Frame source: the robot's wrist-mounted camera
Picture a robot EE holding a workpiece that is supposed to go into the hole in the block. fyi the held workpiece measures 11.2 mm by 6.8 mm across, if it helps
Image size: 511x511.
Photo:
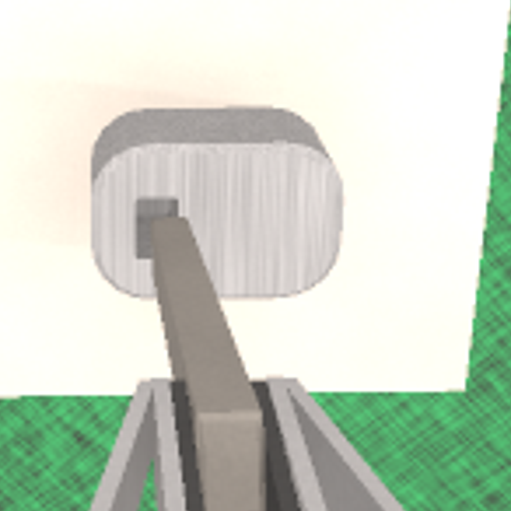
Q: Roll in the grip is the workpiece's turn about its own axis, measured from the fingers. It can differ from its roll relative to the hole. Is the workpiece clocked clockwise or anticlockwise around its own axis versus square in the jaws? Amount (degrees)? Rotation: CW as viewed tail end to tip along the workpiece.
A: anticlockwise, 2 degrees
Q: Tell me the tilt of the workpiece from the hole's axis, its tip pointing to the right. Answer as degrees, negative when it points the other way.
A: -2
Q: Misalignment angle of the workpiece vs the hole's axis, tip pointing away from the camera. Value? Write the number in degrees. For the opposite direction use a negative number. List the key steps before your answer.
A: Tip at (169, 247)
50 mm back along its center line: (195, 336)
If it were straight, that would be at (193, 406)
The difference has a component of 64.2 px nearer to the camera
At about 6.26 px/mm, that's 64.2 / 6.26 = 10.3 mm
Its tail end leans asin(10.3 / 50) = 12° that way, so its tip points further from the camera
Answer: 12
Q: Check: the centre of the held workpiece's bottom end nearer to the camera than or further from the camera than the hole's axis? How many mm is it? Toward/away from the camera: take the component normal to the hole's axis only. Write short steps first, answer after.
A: Tip at (169, 247), hole at (156, 228)
Gap along the axis ≈ 7.9 mm
Pushed straight in, it lands at (167, 228)
Its miss has a component of 1.4 px further from the camera
Scale that way ≈ 4.82 px/mm
Offset = 1.4 / 4.82 = 0.3 mm
Answer: further, 0.3 mm
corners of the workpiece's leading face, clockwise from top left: (153, 220), (184, 219), (186, 273), (155, 274)
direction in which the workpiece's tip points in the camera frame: [-0.01, -0.13, 0.99]
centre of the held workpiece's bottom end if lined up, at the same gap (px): (158, 247)
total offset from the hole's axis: 2.0 mm
